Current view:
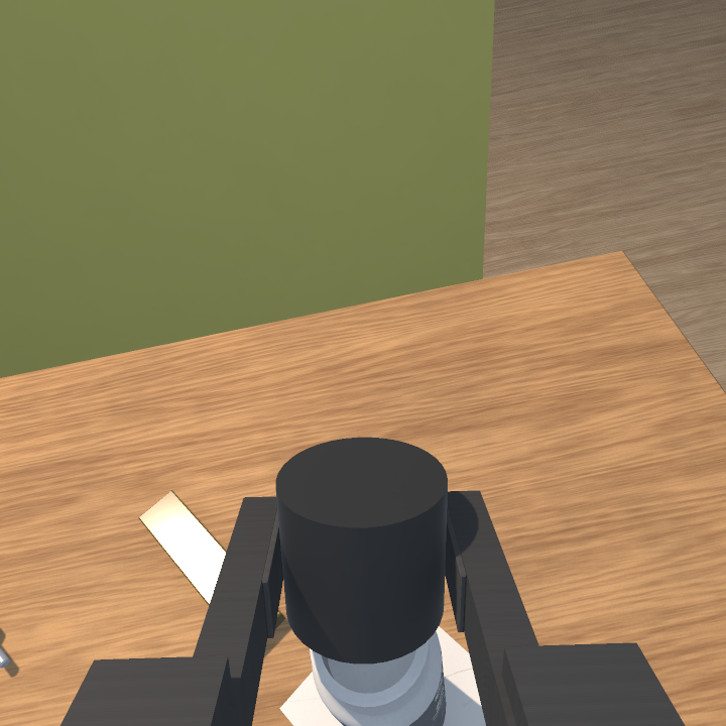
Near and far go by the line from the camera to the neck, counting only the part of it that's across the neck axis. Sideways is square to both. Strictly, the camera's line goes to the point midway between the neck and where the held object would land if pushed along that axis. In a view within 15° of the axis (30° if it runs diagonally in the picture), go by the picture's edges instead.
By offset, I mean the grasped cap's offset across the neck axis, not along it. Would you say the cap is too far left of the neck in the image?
No
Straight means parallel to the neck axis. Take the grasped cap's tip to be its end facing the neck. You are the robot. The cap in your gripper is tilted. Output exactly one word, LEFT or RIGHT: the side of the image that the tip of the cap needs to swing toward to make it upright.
RIGHT
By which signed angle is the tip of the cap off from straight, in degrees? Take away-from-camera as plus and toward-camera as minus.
-27°
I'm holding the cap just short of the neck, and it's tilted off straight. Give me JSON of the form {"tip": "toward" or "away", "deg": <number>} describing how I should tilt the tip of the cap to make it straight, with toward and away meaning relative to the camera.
{"tip": "away", "deg": 27}
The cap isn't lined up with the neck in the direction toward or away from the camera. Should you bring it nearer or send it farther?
Nearer
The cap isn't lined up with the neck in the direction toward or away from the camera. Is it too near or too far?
Too far
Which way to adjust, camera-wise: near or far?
Near.
